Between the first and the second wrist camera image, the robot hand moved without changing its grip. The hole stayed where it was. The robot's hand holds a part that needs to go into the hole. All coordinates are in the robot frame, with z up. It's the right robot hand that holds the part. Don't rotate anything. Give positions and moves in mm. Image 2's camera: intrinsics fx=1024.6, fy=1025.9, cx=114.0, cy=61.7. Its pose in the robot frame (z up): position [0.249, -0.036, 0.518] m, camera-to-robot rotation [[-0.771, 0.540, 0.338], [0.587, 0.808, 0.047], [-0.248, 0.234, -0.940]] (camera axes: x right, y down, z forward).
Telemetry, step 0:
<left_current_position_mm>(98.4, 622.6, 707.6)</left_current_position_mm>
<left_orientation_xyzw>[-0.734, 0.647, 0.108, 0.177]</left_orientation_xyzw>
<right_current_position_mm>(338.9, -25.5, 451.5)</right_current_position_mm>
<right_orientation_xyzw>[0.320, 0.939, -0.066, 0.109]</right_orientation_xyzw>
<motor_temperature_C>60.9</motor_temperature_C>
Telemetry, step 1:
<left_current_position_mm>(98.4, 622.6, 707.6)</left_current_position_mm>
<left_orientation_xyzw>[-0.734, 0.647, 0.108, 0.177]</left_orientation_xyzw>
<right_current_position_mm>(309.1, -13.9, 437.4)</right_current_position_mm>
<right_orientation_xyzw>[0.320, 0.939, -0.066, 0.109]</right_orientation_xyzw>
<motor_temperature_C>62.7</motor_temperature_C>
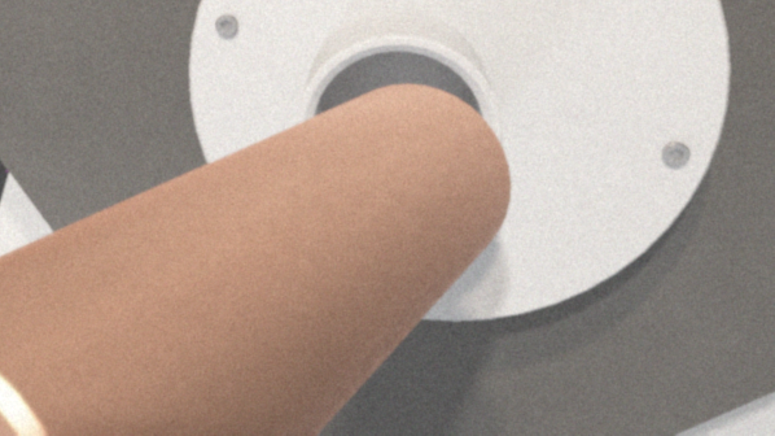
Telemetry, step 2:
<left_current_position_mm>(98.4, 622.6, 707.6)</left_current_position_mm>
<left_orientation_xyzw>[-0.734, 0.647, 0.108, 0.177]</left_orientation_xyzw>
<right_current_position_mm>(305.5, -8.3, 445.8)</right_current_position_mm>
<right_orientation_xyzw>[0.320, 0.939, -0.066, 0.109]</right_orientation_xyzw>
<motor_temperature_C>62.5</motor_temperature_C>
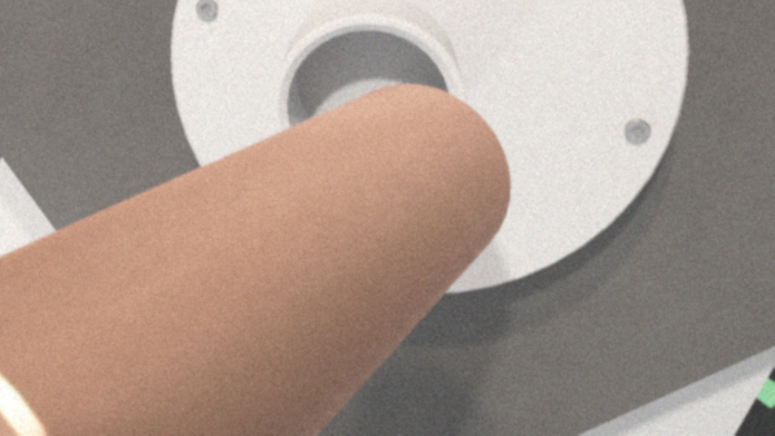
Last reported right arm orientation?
[0.320, 0.939, -0.066, 0.109]
